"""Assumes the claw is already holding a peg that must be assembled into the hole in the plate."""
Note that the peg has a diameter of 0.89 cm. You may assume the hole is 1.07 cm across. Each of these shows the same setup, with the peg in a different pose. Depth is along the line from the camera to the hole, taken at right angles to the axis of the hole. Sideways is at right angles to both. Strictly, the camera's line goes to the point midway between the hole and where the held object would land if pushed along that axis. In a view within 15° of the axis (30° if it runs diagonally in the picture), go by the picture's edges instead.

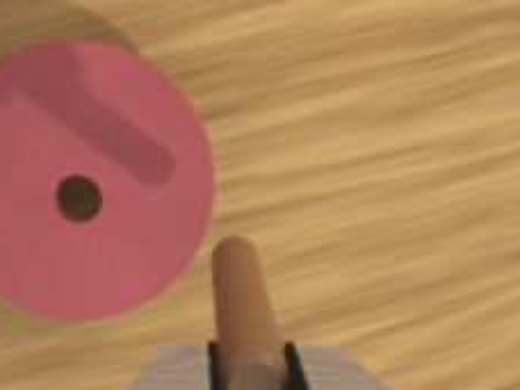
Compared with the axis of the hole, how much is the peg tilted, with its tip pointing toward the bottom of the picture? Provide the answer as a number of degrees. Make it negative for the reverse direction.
-4

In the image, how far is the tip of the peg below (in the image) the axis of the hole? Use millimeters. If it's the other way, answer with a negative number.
5.8
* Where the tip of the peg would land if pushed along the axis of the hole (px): (232, 227)
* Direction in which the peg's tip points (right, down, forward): [0.00, -0.21, 0.98]
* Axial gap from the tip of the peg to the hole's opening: 24.4 mm

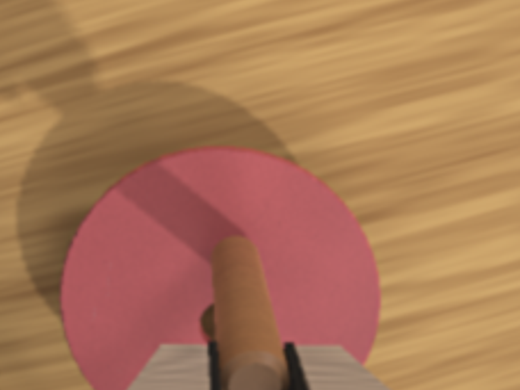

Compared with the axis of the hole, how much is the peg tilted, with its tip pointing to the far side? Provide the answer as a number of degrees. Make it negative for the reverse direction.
-2

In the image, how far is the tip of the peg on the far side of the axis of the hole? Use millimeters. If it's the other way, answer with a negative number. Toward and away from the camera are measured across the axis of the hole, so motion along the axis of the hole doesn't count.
-14.4
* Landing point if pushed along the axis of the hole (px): (235, 254)
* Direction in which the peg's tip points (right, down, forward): [0.00, -0.21, 0.98]
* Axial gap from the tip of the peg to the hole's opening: 1.8 mm

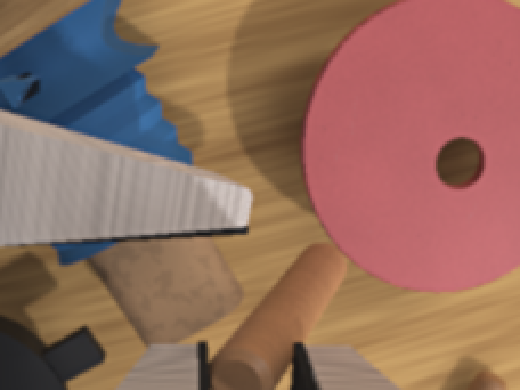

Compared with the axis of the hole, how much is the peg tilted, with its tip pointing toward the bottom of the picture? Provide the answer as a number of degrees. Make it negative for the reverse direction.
1

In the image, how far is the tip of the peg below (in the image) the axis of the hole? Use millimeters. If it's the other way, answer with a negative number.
15.8
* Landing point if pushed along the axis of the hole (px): (312, 241)
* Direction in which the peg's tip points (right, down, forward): [0.37, -0.18, 0.91]
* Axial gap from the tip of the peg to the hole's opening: 13.6 mm

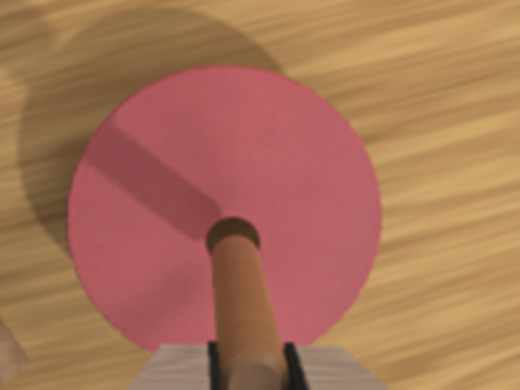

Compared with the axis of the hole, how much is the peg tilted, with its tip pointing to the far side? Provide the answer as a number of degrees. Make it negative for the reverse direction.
0

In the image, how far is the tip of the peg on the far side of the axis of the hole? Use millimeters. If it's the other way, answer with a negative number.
0.0
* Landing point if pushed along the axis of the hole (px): (232, 243)
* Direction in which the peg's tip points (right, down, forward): [0.00, -0.21, 0.98]
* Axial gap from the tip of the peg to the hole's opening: 8.4 mm

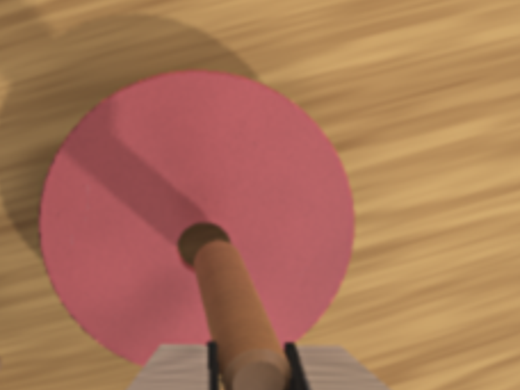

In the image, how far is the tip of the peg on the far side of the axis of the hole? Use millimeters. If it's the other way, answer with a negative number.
0.3
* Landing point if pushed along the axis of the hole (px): (216, 249)
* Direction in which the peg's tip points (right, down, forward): [-0.07, -0.19, 0.98]
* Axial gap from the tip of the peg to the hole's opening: 8.1 mm

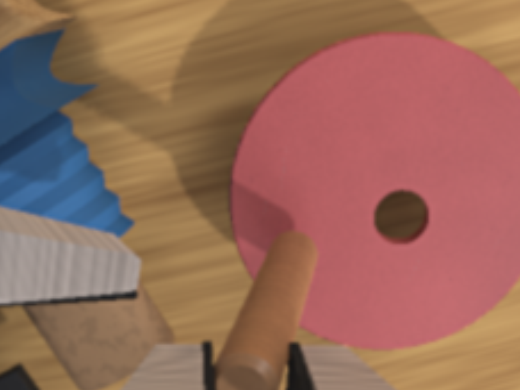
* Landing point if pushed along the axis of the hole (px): (293, 244)
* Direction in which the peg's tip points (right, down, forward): [0.25, -0.24, 0.94]
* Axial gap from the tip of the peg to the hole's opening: 4.1 mm

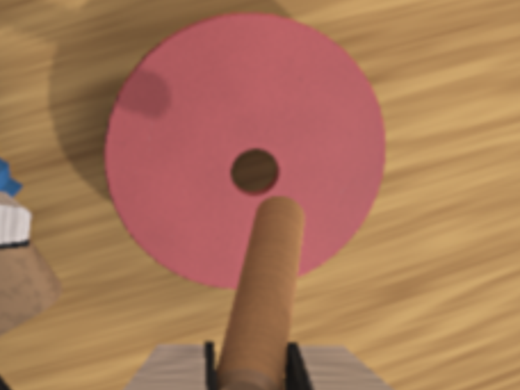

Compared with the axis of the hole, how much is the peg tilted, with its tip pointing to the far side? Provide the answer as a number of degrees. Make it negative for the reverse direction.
-1

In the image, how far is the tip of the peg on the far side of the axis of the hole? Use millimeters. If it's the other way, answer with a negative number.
-0.4
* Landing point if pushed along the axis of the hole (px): (255, 170)
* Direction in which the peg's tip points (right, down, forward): [0.18, -0.41, 0.89]
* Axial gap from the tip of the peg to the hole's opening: 30.6 mm
